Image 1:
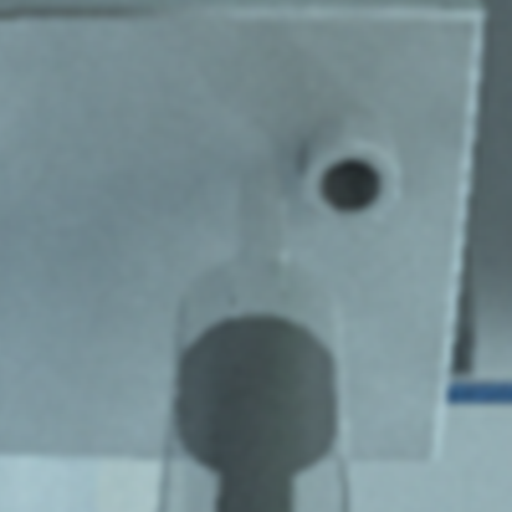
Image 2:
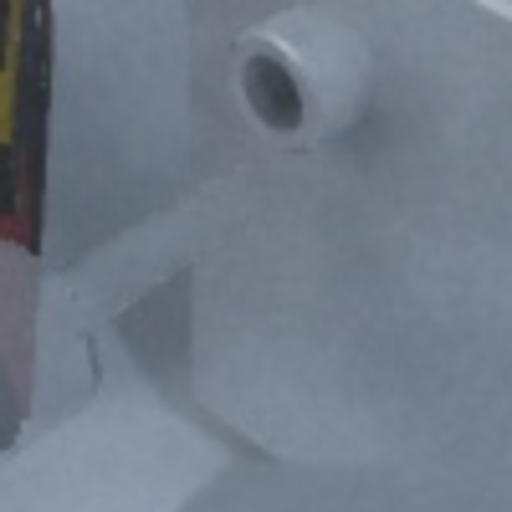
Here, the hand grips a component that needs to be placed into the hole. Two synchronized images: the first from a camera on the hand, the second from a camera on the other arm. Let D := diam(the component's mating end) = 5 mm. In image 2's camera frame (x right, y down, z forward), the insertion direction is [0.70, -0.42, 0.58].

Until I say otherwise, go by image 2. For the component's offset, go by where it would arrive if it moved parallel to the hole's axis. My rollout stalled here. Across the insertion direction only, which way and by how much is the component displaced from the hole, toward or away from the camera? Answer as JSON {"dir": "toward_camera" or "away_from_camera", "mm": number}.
{"dir": "away_from_camera", "mm": 7.3}
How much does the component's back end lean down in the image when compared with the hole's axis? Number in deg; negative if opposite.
1
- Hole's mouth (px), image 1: [350, 186]
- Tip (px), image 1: [261, 178]
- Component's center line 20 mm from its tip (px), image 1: [259, 303]
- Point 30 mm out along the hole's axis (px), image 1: [367, 377]
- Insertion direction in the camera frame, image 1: [0.04, -0.54, 0.84]
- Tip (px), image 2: [254, 187]
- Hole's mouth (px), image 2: [272, 94]
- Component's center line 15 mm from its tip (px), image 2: [111, 276]
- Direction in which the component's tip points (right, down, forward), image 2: [0.67, -0.44, 0.59]
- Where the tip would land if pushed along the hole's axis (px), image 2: [260, 183]
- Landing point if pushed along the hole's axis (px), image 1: [261, 175]
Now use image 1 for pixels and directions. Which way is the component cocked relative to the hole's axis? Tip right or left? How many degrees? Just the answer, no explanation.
0 degrees
